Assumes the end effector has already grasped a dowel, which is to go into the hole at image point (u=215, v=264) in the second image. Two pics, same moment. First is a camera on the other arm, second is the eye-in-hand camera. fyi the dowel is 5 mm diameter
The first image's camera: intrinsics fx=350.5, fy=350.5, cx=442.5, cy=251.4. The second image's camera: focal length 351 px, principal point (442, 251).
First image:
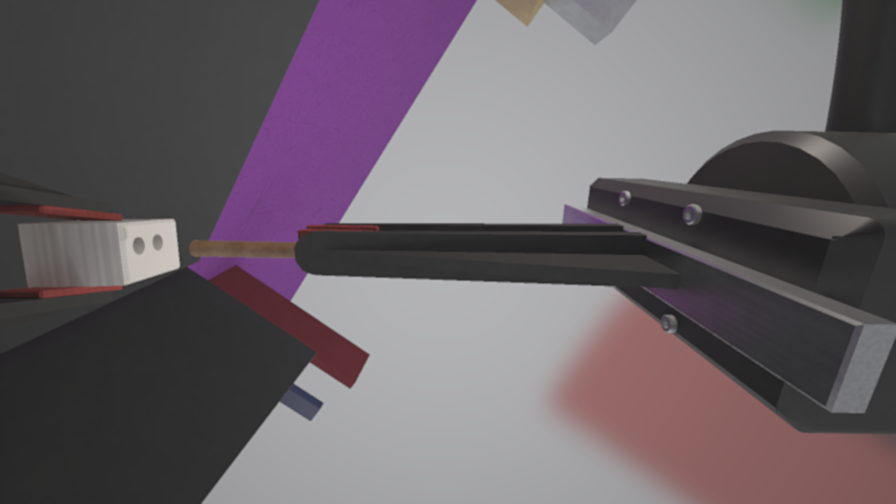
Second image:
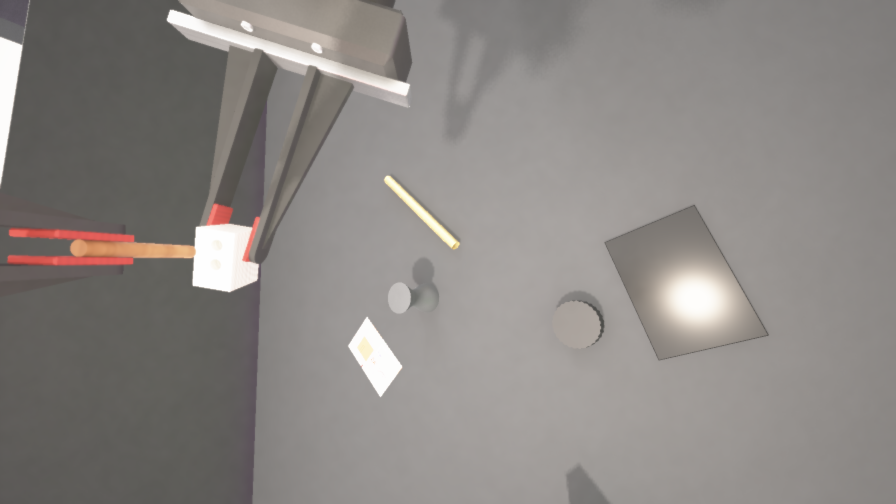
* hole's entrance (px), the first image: (157, 242)
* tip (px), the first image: (195, 248)
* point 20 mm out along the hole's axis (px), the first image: (225, 241)
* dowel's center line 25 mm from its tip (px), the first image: (276, 249)
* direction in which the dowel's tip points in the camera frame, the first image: [-1.00, -0.02, -0.01]
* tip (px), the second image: (190, 251)
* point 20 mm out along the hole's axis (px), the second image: (182, 273)
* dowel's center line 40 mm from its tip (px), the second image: (92, 248)
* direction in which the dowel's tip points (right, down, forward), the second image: [0.02, 0.02, 1.00]
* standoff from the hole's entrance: 14.5 mm
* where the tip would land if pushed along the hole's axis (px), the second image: (214, 247)
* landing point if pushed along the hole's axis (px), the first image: (141, 249)
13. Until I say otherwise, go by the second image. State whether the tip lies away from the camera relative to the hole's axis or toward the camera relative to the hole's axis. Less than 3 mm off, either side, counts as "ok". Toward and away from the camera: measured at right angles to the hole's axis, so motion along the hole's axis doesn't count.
ok
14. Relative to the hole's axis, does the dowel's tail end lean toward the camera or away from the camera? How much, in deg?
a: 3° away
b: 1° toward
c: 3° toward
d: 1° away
c
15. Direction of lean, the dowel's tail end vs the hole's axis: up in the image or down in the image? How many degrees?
up, 10°
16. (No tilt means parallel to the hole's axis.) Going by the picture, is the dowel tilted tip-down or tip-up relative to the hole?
tip-down
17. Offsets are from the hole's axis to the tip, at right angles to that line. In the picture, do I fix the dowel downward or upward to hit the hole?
Fix it downward in the picture.
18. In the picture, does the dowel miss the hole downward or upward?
It misses upward in the picture.
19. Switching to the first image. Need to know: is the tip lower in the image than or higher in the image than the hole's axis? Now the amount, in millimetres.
lower, 2.0 mm
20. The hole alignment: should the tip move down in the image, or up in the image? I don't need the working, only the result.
up
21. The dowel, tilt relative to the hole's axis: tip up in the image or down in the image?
up
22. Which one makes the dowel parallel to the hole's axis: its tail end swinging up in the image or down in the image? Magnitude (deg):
up, 2°
